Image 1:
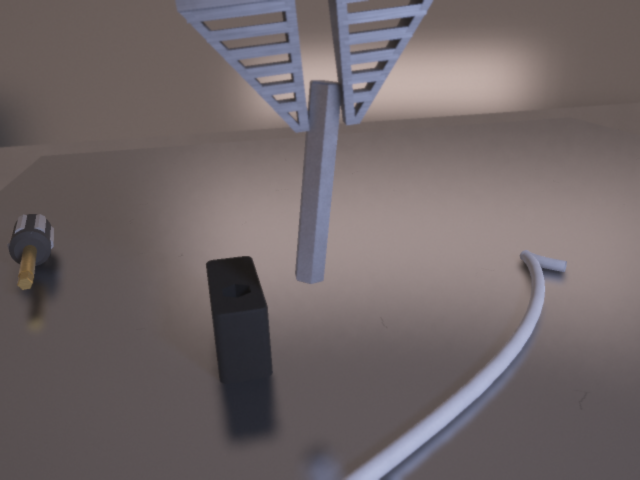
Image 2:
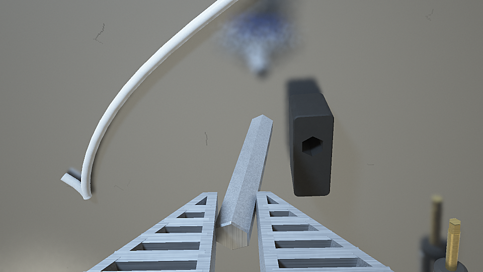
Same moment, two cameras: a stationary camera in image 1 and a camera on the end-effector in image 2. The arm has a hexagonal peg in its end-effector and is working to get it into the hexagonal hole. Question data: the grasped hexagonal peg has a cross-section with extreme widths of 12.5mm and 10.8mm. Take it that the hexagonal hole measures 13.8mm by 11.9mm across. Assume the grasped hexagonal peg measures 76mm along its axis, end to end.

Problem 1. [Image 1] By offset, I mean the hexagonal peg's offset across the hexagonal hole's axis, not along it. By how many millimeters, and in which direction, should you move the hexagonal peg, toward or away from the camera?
18.8 mm away from the camera

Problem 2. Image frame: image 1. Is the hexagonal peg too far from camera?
No

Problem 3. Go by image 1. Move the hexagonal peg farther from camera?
Yes

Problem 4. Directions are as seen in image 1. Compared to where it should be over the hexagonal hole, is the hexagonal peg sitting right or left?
right

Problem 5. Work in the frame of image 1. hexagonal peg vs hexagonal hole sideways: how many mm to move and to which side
30.3 mm, left

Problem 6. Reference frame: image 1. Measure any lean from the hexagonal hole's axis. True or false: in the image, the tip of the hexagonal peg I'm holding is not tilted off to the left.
False

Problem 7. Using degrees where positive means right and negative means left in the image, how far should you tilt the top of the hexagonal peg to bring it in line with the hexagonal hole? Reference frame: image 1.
-7°

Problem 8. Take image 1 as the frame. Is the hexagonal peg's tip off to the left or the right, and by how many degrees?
The left, 7°

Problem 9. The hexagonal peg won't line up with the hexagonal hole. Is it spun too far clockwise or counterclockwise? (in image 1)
It's spun 6° too far clockwise.

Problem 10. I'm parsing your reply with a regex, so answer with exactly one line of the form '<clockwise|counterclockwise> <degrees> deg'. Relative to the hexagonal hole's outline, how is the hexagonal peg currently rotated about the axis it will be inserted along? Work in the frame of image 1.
clockwise 6 deg

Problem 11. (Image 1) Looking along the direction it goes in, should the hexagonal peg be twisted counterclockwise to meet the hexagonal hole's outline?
Yes.
